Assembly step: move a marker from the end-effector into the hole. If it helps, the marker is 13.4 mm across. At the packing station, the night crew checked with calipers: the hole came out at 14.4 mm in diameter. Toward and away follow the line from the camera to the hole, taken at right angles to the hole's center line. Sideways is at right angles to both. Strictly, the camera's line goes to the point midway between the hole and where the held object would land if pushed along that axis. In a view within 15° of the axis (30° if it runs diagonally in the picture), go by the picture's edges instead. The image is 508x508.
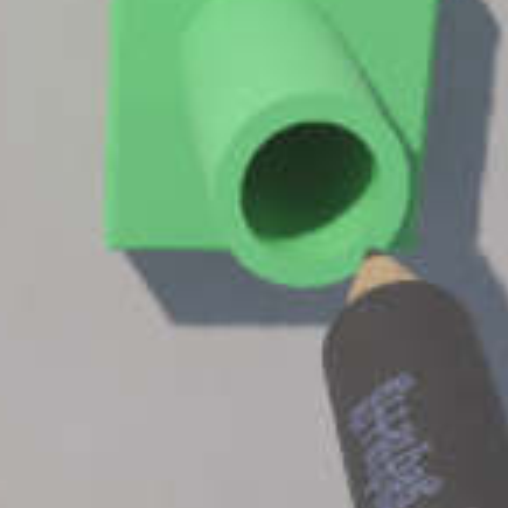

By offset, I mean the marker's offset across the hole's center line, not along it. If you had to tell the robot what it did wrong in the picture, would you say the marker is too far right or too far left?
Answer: I'd say it's too far right.

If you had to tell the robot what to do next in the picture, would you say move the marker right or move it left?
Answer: I'd say move it left.

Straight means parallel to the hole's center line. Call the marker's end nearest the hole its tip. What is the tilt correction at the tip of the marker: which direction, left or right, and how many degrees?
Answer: Left, 4°

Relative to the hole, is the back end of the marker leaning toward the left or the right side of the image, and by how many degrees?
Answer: Toward the left side, 4 degrees

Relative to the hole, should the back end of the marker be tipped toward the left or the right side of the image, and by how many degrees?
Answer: Toward the right side, 4 degrees

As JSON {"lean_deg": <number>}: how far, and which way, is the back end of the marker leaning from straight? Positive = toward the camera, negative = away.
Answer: {"lean_deg": -8}

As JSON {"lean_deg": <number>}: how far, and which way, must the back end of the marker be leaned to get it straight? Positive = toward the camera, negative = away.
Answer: {"lean_deg": 8}
